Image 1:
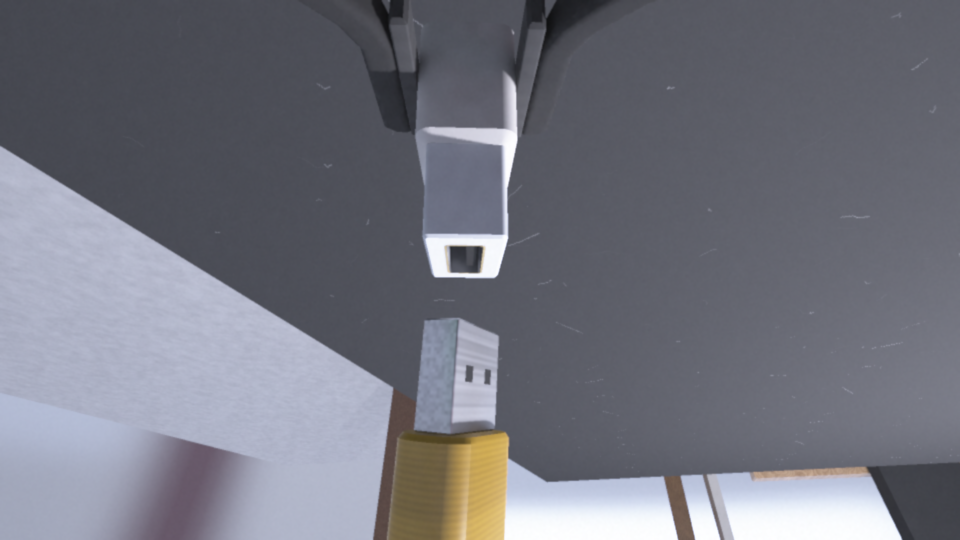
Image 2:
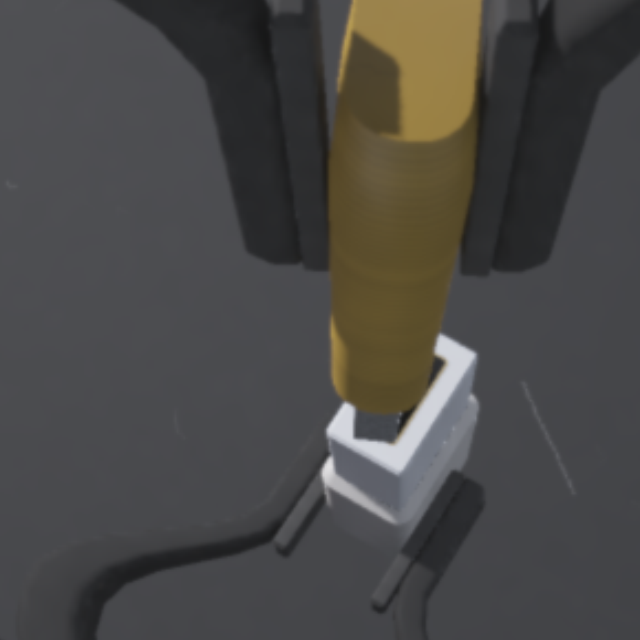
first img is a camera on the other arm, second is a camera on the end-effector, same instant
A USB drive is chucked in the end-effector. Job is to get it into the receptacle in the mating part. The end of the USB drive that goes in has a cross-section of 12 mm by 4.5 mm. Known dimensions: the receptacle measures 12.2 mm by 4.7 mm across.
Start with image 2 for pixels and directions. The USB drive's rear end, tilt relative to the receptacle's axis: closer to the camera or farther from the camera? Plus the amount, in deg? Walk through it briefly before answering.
If it were straight, the USB drive would be seen about 25° from end-on
It's seen about 24° from end-on
Its rear end leans 25 - 24 = 1° closer to the camera, so its tip points farther from the camera
Final answer: Closer, 1 degree
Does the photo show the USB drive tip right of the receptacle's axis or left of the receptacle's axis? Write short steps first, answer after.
Tip at (379, 388), receptacle at (403, 392)
Gap along the axis ≈ 10.3 mm
Pushed straight in, it lands at (379, 427)
Its miss has a component of 22.9 px left
Scale that way ≈ 8.57 px/mm
Offset = 22.9 / 8.57 = 2.7 mm
Final answer: Left
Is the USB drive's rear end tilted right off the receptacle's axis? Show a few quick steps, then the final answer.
Tip at (379, 388)
30 mm back along its center line: (396, 220)
If it were straight, that would be at (376, 210)
The difference has a component of 20.1 px right
At about 13.6 px/mm, that's 20.1 / 13.6 = 1.5 mm
Its rear end leans asin(1.5 / 30) = 3° that way, so its tip points left
Final answer: Yes
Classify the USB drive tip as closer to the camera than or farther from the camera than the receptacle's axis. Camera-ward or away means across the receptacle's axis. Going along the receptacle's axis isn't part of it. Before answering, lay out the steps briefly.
Image 2: tip at (379, 388), receptacle at (403, 392)
Image 1: tip at (464, 327), receptacle at (464, 260)
Let g be the gap along the axis, d the offset away from image 2's camera, and s the offset to the right in image 2
s ≈ -2.7 mm
In image 2 it looks 0.3 mm out along the axis: 0.43 g + 0.9 d + 0.03 s = 0.3
In image 1 it looks 8.1 mm out along the axis: 0.95 g + 0.27 d + 0.16 s = 8.1
Solving: g = 10.3 mm, d = -4.5 mm
Final answer: Closer
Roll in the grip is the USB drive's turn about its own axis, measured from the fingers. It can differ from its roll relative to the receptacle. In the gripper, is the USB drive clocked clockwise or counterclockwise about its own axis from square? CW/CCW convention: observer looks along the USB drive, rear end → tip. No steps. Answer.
Clockwise
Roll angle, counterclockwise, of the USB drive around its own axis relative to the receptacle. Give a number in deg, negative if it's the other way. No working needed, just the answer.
26
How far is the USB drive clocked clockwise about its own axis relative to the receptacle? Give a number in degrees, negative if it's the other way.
-26
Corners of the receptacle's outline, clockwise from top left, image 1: (446, 245), (483, 245), (480, 273), (449, 272)
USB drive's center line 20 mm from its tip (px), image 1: (452, 510)
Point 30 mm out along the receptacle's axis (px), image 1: (462, 496)
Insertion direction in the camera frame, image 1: [0.00, -0.96, 0.29]
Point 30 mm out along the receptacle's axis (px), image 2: (409, 240)
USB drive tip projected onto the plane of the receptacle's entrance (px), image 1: (465, 248)
